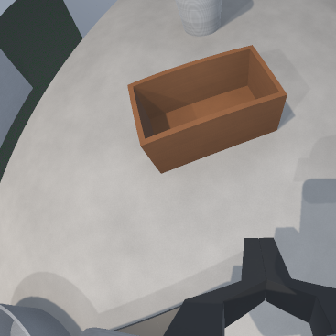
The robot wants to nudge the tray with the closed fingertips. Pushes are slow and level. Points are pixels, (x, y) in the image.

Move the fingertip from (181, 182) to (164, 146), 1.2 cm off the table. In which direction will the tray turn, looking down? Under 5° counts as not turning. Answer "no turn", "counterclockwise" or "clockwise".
clockwise
